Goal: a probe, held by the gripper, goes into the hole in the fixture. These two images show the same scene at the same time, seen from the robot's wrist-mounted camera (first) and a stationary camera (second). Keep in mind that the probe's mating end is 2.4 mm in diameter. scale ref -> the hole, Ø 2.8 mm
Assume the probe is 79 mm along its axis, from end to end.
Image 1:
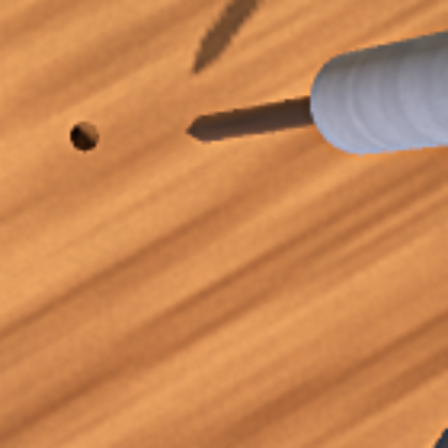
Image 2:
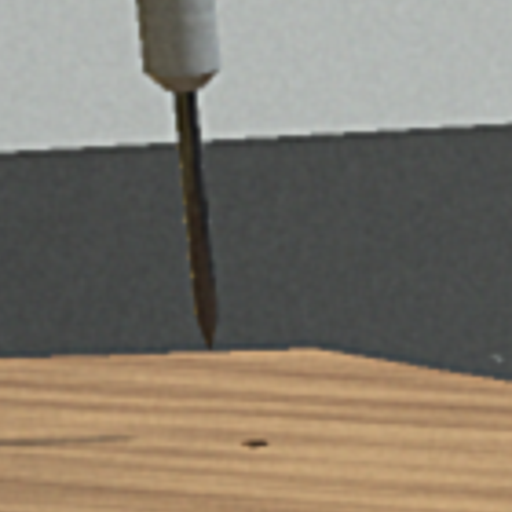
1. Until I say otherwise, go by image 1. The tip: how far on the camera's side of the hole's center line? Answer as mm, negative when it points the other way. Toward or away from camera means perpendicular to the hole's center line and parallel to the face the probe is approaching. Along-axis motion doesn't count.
-5.9

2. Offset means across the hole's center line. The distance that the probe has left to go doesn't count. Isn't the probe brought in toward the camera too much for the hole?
No

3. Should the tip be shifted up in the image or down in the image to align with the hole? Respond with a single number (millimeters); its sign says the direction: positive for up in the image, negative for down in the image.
-0.2

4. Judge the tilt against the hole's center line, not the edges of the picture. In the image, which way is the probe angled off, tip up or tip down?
Tip down
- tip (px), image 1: [187, 131]
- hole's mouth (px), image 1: [84, 136]
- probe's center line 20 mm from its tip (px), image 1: [299, 112]
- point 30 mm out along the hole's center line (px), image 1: [237, 133]
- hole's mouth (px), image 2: [254, 444]
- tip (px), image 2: [210, 349]
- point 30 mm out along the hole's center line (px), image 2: [240, 151]
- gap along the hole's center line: 9.1 mm
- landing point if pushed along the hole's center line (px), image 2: [214, 435]
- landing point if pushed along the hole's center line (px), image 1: [143, 132]

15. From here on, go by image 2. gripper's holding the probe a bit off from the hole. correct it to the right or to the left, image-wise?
to the right

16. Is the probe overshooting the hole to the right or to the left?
left
